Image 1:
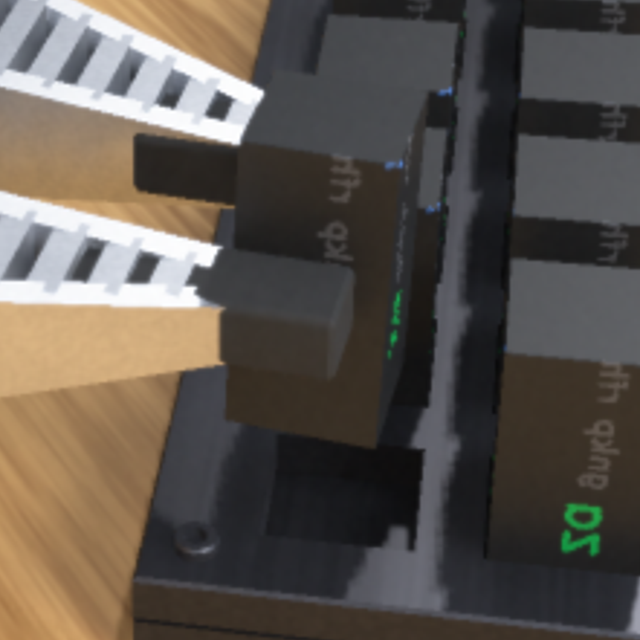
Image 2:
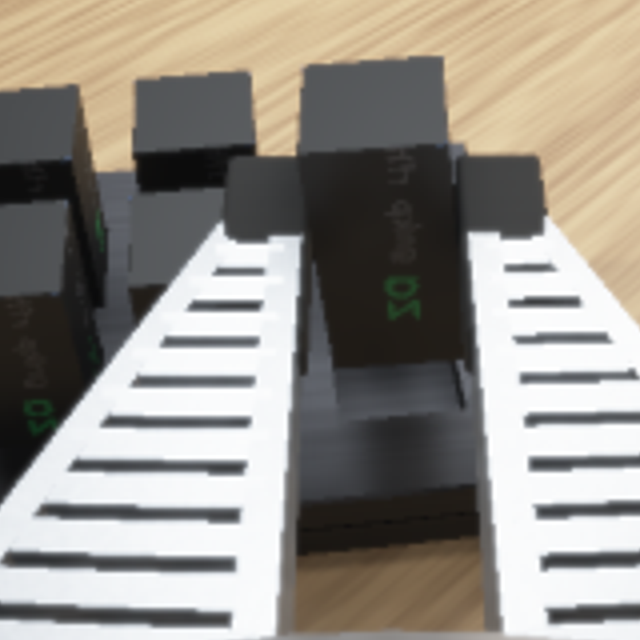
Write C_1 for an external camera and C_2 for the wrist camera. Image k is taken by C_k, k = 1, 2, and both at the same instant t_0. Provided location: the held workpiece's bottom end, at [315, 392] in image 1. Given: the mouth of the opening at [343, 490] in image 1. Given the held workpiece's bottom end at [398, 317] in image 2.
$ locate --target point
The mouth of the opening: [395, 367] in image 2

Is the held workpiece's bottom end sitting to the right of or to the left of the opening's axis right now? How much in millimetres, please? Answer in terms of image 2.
0.4 mm right
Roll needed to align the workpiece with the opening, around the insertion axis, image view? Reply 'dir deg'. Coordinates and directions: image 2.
ccw 7
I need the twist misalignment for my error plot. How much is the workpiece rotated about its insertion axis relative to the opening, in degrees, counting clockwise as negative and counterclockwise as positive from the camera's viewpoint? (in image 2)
-7°
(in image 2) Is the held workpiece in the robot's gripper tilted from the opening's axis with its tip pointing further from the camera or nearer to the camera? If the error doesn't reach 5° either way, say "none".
none
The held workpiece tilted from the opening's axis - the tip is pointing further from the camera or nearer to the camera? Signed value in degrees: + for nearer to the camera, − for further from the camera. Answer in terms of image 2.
1
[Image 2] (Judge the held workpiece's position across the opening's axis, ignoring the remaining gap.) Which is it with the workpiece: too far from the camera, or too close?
Too close to the camera, 3.1 mm.
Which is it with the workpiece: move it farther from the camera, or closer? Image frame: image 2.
Move it farther from the camera, 3.1 mm.
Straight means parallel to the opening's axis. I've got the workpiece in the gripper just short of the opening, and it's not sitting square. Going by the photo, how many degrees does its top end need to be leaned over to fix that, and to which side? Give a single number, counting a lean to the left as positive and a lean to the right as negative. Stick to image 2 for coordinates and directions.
-5°
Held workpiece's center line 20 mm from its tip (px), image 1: [327, 218]
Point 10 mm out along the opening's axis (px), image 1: [346, 414]
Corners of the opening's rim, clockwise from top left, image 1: [276, 433], [425, 448], [415, 551], [258, 534]
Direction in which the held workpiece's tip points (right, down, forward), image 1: [0.00, 0.87, 0.49]
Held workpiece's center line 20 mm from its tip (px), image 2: [382, 186]
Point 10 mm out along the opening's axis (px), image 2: [395, 312]
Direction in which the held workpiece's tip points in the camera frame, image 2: [0.09, 0.78, 0.62]
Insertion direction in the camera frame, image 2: [0.01, 0.78, 0.63]
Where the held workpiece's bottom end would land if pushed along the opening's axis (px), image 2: [398, 386]
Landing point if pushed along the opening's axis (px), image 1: [312, 487]
